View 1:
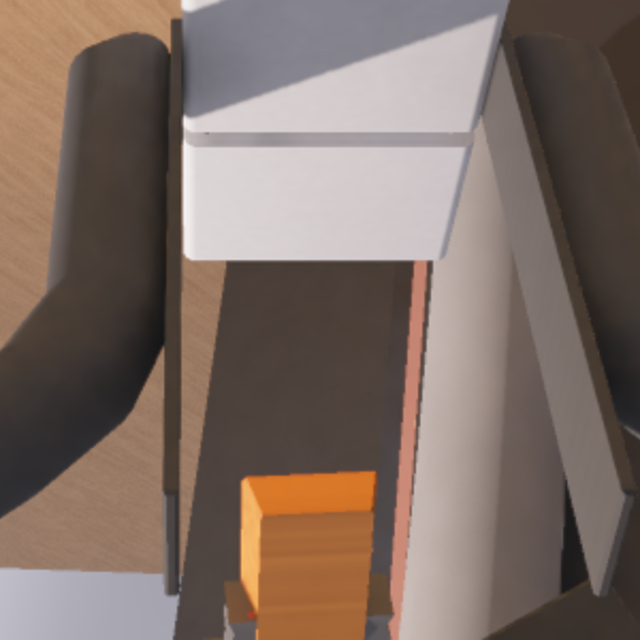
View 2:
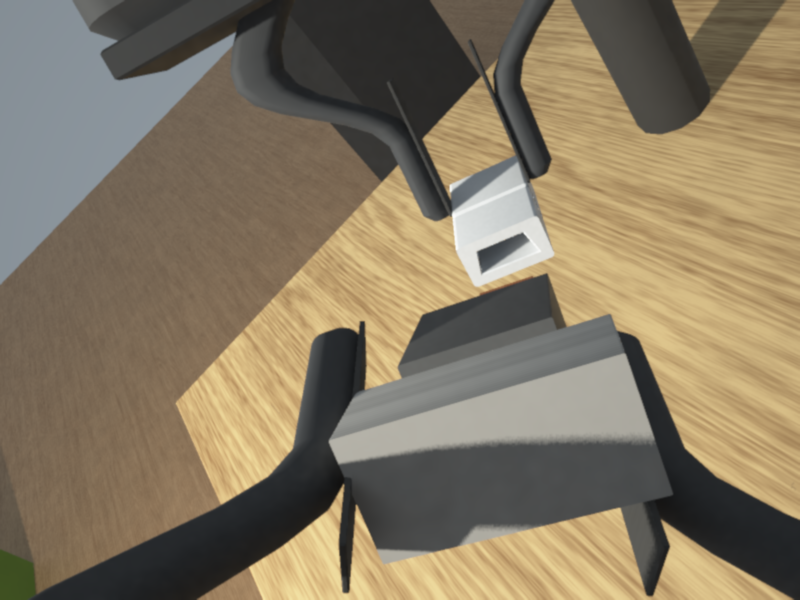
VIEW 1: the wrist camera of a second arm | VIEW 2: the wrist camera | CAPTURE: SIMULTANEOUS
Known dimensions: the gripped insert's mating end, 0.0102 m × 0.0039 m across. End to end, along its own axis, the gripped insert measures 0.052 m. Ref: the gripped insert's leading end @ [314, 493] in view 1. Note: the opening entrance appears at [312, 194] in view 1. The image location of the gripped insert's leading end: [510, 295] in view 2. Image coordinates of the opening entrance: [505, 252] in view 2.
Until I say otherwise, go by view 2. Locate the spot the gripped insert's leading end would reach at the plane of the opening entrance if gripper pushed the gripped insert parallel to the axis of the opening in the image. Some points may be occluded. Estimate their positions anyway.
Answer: [493, 212]

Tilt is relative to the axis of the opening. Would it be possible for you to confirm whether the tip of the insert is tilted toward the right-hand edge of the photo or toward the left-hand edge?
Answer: It is tilted toward the right-hand edge.

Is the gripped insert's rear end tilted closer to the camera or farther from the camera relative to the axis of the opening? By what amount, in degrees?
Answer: closer, 20°

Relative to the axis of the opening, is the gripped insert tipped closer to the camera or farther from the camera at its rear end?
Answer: closer

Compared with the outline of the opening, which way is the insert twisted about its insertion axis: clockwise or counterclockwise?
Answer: It's twisted clockwise.

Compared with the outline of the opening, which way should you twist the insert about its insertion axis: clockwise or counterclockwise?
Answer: Twist it counterclockwise.

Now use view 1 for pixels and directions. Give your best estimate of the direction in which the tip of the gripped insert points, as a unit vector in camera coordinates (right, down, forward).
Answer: [0.00, -0.87, -0.49]

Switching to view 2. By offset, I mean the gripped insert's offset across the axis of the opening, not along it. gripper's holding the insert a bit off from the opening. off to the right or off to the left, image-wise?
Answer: to the left

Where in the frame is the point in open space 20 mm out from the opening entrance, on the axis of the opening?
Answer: [518, 315]

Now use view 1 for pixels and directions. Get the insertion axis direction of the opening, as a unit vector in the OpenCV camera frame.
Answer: [0.00, -0.64, -0.76]

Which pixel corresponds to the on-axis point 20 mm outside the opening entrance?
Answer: [295, 342]

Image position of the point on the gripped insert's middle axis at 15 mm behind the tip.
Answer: [306, 630]

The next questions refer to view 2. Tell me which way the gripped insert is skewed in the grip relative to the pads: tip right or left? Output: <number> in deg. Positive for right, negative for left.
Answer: +9

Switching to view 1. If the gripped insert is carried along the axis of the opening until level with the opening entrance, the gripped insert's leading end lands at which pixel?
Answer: [340, 318]

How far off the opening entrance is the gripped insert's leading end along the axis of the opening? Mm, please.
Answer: 26.4 mm

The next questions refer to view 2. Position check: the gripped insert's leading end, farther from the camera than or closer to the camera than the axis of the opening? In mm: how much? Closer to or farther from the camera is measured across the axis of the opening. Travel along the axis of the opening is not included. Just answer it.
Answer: closer, 8.9 mm

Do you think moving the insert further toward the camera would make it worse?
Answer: Yes

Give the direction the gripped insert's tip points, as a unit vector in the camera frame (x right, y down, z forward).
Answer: [0.17, -0.28, 0.95]

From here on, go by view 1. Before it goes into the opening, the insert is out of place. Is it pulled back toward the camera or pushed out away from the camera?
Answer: Pulled back

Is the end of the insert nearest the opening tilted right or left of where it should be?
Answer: left

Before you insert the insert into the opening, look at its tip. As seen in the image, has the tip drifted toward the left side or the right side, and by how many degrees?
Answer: The left side, 3 degrees
